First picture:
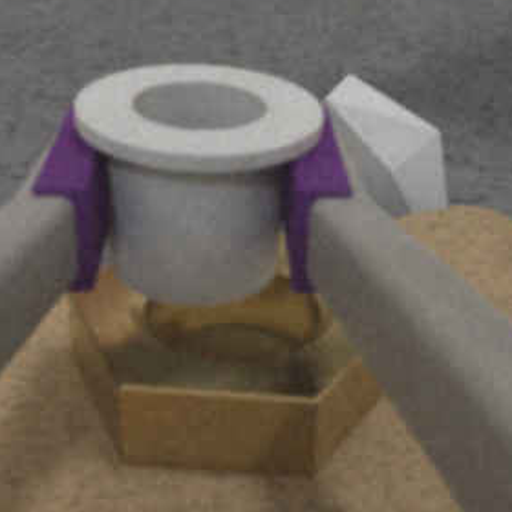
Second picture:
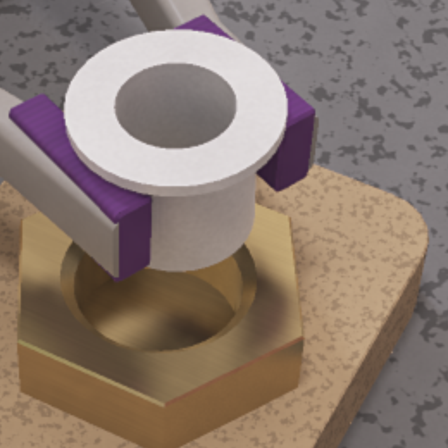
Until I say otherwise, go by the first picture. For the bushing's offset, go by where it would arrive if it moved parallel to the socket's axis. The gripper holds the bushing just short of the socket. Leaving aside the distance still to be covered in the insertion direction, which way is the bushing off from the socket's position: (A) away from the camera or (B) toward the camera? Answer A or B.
B
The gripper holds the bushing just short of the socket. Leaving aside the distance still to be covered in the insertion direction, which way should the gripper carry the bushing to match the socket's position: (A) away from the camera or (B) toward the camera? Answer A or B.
A
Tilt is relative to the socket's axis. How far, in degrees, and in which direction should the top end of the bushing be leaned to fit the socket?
2° to the left
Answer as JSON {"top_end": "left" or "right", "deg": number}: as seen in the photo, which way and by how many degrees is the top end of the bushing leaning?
{"top_end": "right", "deg": 2}
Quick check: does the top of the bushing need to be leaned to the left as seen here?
Yes.
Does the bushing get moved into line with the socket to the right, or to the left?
right
